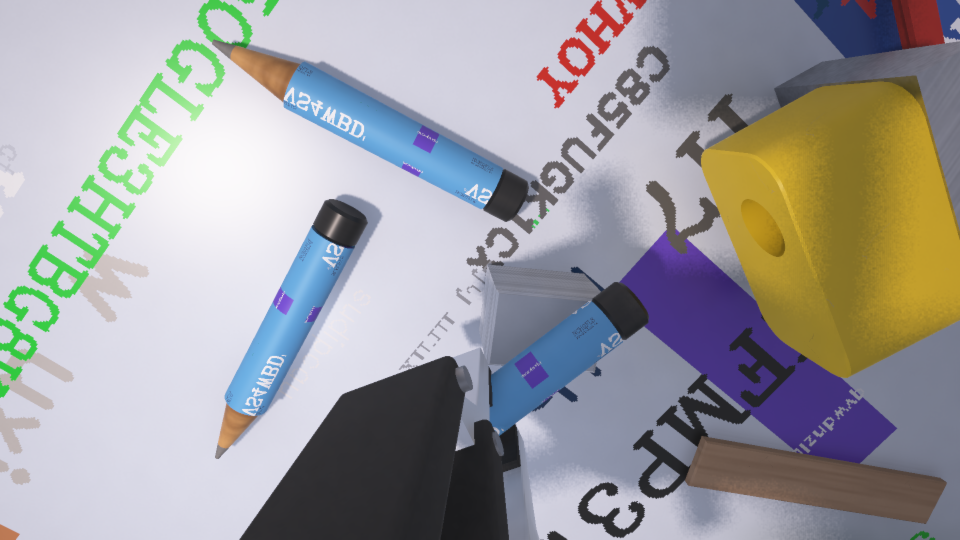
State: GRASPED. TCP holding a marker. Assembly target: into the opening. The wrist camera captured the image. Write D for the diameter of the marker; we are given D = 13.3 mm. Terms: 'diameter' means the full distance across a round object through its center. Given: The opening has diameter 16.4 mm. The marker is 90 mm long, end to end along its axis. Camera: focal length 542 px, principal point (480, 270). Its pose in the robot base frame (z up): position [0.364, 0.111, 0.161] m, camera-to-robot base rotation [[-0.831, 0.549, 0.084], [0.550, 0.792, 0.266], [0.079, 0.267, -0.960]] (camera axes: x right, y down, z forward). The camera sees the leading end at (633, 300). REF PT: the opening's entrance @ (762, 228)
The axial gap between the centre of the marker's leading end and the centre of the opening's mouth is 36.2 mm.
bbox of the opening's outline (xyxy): [741, 199, 784, 256]
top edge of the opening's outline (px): (743, 200)
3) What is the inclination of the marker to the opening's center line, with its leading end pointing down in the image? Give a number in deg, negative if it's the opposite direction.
-9
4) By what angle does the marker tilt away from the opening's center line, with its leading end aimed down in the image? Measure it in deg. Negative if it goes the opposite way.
-9
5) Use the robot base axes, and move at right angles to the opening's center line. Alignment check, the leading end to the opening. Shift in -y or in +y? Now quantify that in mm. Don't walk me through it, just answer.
0.9 mm -y
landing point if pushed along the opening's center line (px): (763, 230)
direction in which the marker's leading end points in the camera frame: [0.80, -0.60, 0.01]
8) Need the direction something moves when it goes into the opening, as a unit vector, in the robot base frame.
[-1.00, 0.08, 0.00]
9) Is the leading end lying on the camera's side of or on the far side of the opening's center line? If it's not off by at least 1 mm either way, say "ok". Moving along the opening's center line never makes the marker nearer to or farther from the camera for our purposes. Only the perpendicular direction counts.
ok
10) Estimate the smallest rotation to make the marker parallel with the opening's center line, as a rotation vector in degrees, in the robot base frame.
[1, 6, -7]
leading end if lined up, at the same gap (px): (632, 297)
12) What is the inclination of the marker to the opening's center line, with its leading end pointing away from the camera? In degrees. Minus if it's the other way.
+2
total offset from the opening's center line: 0.9 mm
